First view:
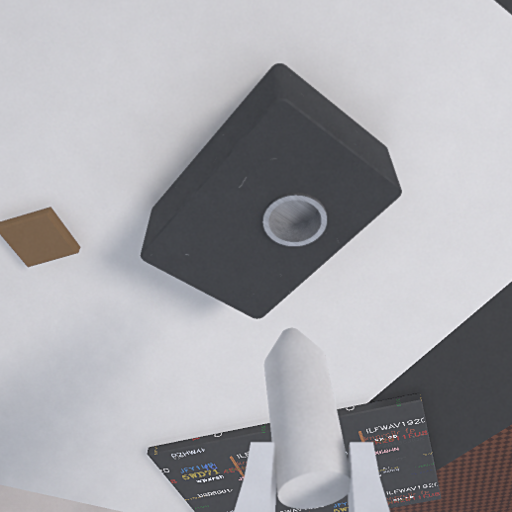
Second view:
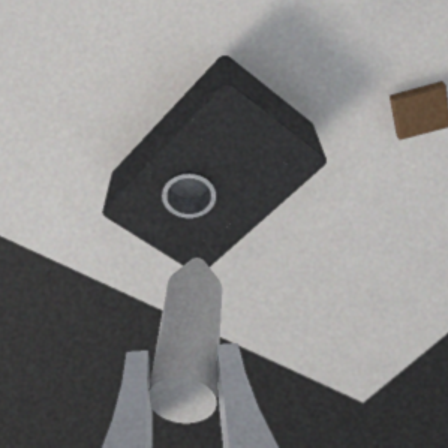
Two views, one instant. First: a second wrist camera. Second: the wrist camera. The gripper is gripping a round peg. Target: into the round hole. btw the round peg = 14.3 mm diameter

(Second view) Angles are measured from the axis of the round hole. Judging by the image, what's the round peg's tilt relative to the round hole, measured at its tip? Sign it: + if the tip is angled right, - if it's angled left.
5°
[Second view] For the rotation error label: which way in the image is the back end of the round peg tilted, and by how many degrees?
Left, 5°
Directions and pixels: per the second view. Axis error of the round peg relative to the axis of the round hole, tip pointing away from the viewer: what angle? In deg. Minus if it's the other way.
1
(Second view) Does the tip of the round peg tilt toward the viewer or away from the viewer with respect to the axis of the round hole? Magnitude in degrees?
1 degree away
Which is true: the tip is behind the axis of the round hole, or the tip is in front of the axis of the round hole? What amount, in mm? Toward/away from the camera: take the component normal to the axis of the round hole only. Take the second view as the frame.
5.8 mm in front
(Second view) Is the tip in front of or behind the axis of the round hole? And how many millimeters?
5.8 mm in front
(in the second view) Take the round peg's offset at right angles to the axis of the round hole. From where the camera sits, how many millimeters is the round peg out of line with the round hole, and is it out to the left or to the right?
2.8 mm, to the right
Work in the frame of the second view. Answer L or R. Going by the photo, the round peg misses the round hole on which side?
R
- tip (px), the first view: [290, 334]
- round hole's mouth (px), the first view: [295, 221]
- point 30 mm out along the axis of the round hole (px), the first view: [300, 295]
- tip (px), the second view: [197, 264]
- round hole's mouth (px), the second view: [189, 196]
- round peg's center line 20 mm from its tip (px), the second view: [190, 324]
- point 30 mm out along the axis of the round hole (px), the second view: [187, 260]
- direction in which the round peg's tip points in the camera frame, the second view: [0.07, -0.42, 0.90]
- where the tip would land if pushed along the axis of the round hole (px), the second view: [197, 182]
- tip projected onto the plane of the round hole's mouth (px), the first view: [285, 237]
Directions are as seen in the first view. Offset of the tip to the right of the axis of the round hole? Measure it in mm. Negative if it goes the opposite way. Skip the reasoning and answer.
-3.1
